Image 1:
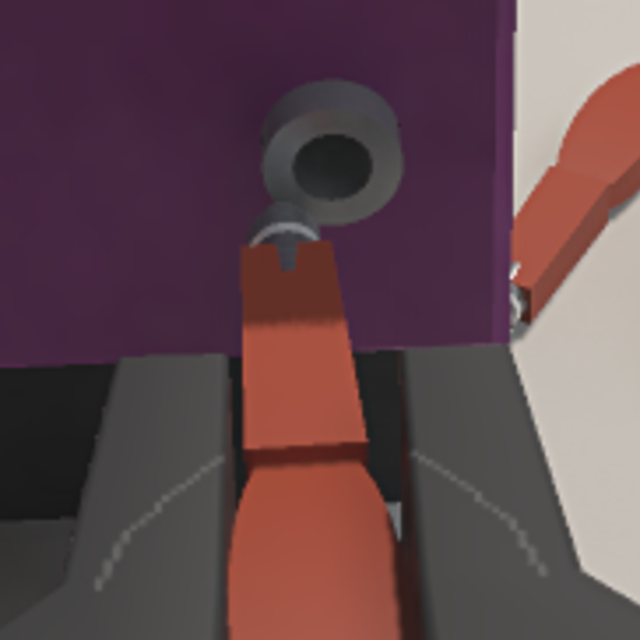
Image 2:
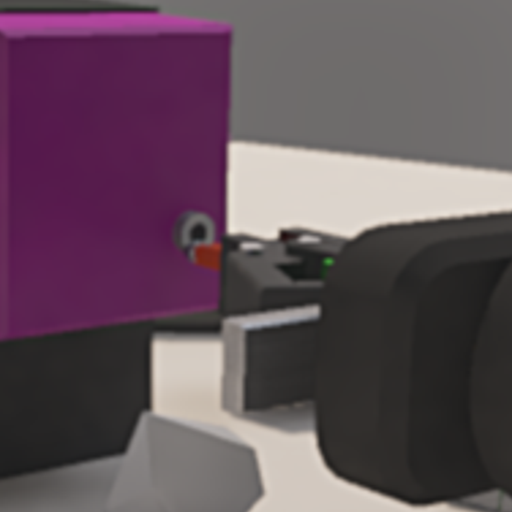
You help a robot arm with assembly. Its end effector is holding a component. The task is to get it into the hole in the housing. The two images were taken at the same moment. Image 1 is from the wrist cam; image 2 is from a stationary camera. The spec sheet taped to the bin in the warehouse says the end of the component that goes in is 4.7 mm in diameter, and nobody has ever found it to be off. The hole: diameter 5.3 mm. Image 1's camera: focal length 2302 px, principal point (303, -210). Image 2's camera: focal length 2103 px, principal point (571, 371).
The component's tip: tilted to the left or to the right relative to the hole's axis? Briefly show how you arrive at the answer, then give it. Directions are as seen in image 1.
Tip at (282, 218)
30 mm back along its center line: (313, 546)
If it were straight, that would be at (298, 554)
The difference has a component of 15.6 px to the right
At about 18.31 px/mm, that's 15.6 / 18.31 = 0.9 mm
Its back end leans asin(0.9 / 30) = 2° that way, so its tip points to the left
Final answer: Left

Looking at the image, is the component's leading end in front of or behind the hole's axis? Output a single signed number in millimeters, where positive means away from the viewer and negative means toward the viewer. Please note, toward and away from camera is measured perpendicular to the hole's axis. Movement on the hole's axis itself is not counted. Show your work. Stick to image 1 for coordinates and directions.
Image 1: tip at (282, 218), hole at (332, 167)
Image 2: tip at (188, 250), hole at (198, 234)
Let g be the gap along the axis, d the offset away from image 1's camera, and s the offset to the right in image 1
s ≈ -3.6 mm
In image 1 it looks 3.0 mm out along the axis: 0.58 g + 0.81 d + 0.02 s = 3.0
In image 2 it looks 4.1 mm across the axis (down is positive): 0.95 d - 0.3 s = 4.1
Solving: g = 0.9 mm, d = 3.2 mm
Final answer: 3.2

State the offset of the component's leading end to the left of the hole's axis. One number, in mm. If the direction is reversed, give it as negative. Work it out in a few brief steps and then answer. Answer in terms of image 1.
Tip at (282, 218), hole at (332, 167)
Gap along the axis ≈ 0.9 mm
Pushed straight in, it lands at (281, 210)
Its miss has a component of 53.7 px to the left
Scale that way ≈ 15.06 px/mm
Offset = 53.7 / 15.06 = 3.6 mm
Final answer: 3.6
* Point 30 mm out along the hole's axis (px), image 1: (359, 494)
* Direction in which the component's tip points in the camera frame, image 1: [-0.07, -0.43, 0.90]
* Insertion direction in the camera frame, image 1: [-0.04, -0.44, 0.90]
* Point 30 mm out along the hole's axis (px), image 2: (286, 255)
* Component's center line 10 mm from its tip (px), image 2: (217, 256)
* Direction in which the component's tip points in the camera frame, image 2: [-0.77, -0.18, 0.62]
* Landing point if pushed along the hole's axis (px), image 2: (185, 249)
